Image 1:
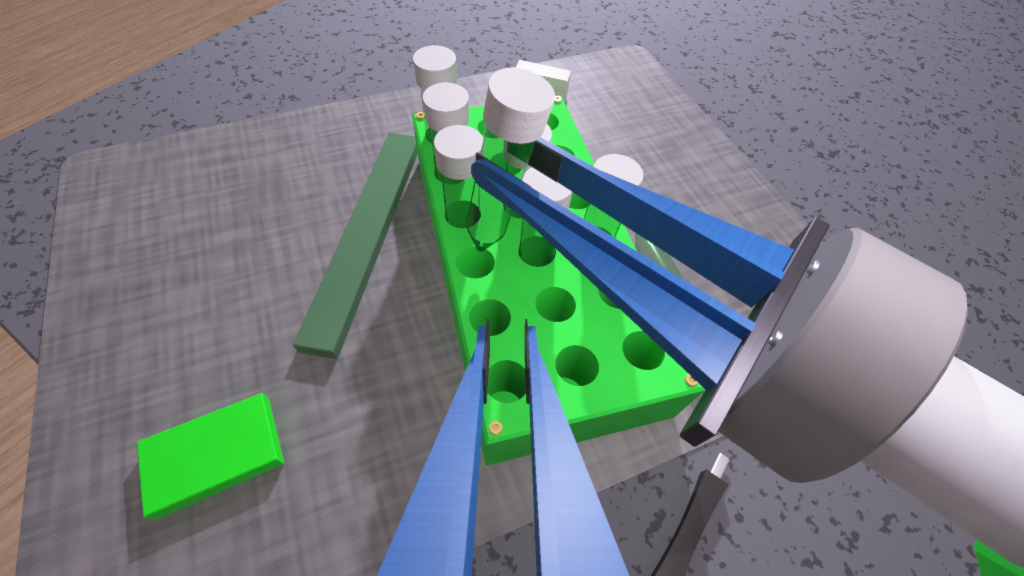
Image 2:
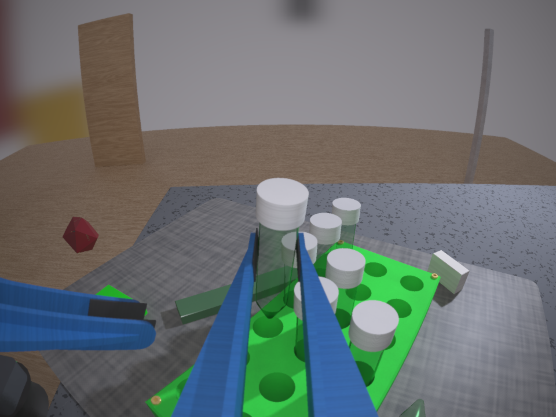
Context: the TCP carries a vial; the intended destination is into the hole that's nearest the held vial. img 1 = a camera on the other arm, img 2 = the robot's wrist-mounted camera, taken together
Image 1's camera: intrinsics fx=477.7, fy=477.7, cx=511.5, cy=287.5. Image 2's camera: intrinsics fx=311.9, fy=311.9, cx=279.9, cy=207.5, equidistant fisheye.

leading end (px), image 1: (480, 247)
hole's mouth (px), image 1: (475, 262)
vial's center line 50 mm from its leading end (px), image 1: (498, 180)
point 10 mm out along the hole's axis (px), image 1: (475, 251)
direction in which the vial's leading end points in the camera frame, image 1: [-0.21, 0.51, 0.83]
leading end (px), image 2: (269, 315)
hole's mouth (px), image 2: (268, 326)
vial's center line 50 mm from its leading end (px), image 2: (275, 262)
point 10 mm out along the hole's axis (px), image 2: (267, 316)
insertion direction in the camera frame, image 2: [0.00, 0.89, 0.45]
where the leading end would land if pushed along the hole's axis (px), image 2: (270, 329)
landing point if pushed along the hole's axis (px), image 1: (480, 262)
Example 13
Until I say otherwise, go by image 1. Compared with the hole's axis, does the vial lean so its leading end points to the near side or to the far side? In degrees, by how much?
far side, 1 deg
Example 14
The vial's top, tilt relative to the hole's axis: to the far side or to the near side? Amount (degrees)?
near side, 1 deg
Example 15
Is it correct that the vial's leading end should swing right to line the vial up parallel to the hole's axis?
yes
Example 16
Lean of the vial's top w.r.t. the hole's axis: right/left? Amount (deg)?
right, 9 deg
